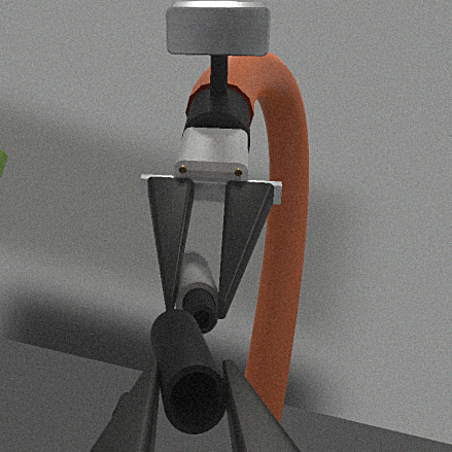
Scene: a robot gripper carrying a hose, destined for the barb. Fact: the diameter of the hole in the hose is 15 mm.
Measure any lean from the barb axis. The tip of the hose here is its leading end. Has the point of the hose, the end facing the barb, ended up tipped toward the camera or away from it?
Toward the camera
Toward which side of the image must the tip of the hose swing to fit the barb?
Right
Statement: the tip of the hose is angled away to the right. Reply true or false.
false
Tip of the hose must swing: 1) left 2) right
2
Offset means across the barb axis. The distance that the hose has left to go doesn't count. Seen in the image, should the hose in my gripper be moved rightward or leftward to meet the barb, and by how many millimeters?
Rightward, 11.4 mm
